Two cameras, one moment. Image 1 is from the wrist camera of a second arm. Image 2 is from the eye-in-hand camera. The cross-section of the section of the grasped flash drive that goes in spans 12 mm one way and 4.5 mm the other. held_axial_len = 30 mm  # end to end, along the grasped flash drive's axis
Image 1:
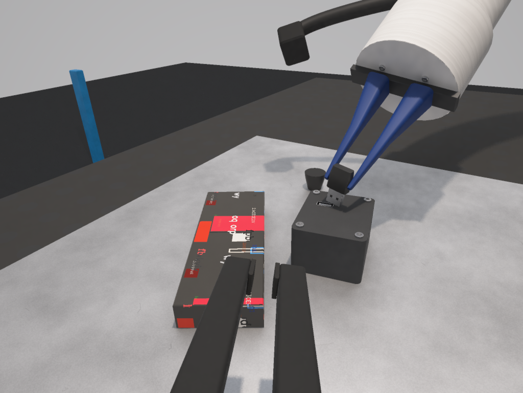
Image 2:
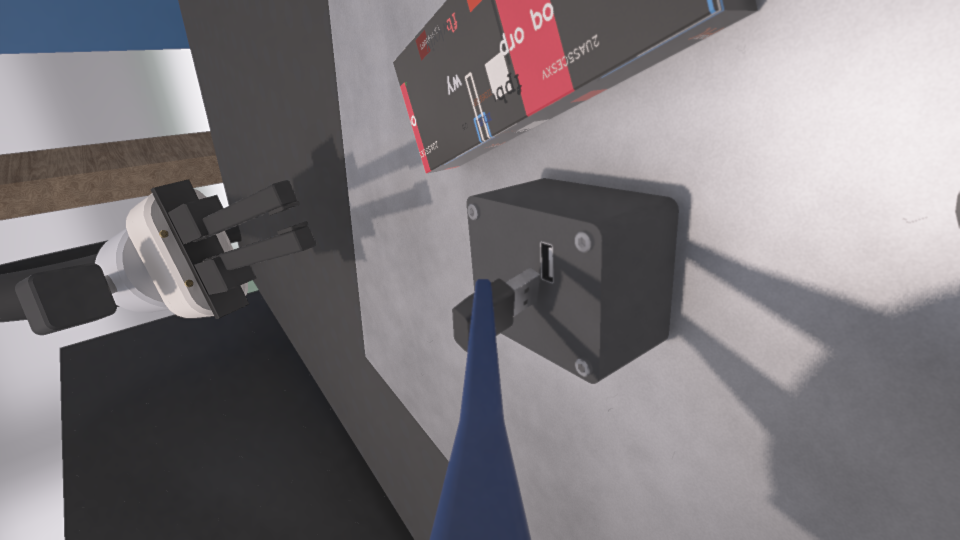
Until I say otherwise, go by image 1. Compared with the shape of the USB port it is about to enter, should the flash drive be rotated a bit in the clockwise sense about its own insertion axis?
No
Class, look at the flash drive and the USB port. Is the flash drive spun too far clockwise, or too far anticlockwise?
clockwise
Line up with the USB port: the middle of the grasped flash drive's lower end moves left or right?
Left
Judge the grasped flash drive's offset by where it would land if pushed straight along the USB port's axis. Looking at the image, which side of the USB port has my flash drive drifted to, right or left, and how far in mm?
Right, 6.5 mm
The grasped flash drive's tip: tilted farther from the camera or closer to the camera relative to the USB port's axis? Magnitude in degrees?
Farther, 1 degree
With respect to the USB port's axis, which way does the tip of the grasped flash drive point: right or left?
Left
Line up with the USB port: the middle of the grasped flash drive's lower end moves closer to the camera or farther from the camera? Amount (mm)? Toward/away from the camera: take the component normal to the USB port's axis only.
Farther, 3.3 mm
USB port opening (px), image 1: (325, 204)
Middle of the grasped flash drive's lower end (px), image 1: (333, 202)
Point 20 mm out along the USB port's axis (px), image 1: (326, 181)
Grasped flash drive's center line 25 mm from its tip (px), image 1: (341, 173)
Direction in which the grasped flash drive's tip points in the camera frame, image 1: [-0.14, 0.85, 0.51]
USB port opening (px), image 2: (546, 262)
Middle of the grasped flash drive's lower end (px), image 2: (534, 284)
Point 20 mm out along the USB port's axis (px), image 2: (497, 281)
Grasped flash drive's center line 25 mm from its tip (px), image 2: (473, 322)
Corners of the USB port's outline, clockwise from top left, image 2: (540, 242), (552, 245), (552, 282), (542, 278)
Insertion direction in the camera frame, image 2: [0.80, -0.28, 0.54]
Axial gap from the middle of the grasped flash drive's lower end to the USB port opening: 3.7 mm
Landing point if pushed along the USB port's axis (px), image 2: (542, 281)
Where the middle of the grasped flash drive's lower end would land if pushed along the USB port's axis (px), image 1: (333, 207)
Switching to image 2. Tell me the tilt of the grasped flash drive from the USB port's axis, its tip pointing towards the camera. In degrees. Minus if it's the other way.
4
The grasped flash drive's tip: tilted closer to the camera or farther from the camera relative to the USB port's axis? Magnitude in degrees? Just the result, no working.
Closer, 4 degrees
